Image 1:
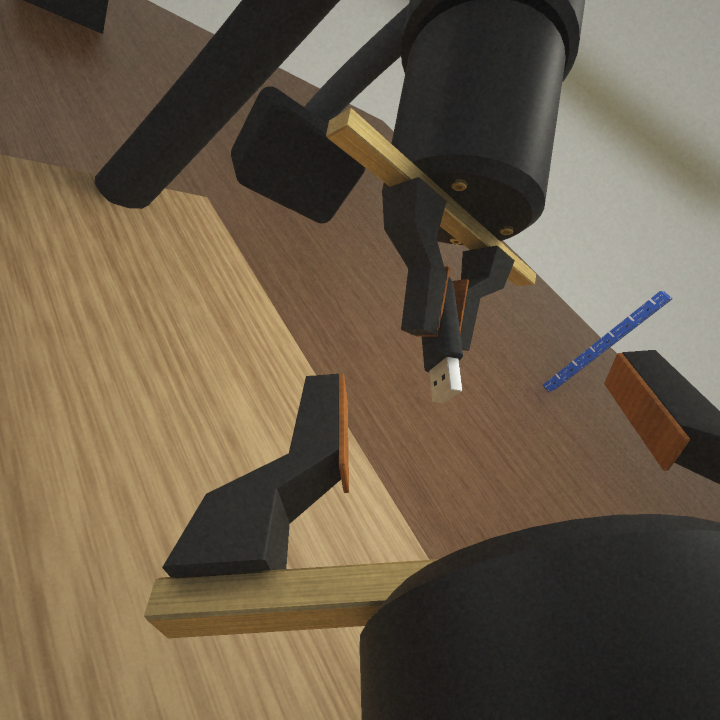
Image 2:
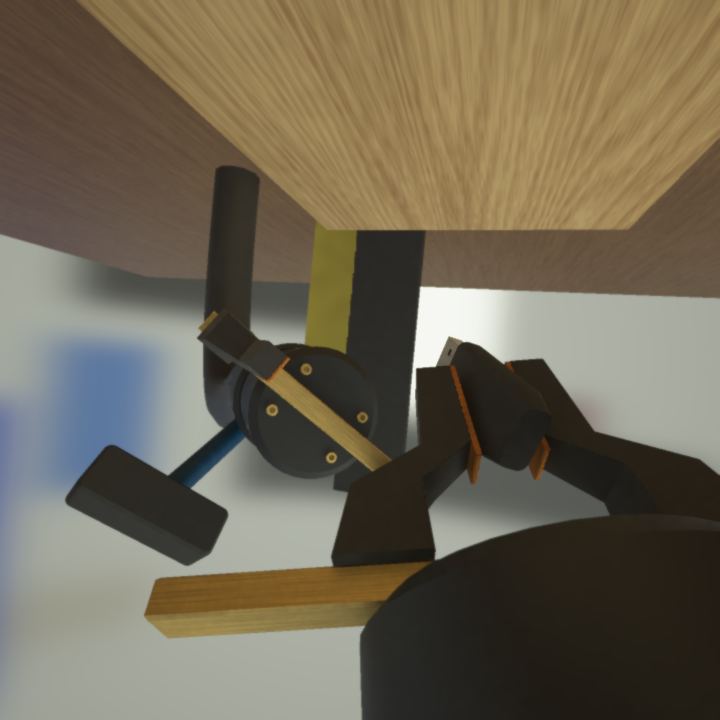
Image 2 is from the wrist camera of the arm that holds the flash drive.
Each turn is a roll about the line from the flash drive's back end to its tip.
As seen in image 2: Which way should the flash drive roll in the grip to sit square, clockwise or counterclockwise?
Counterclockwise
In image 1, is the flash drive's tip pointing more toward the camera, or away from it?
Toward
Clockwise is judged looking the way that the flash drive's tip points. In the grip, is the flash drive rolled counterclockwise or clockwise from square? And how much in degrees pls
Clockwise, 24°
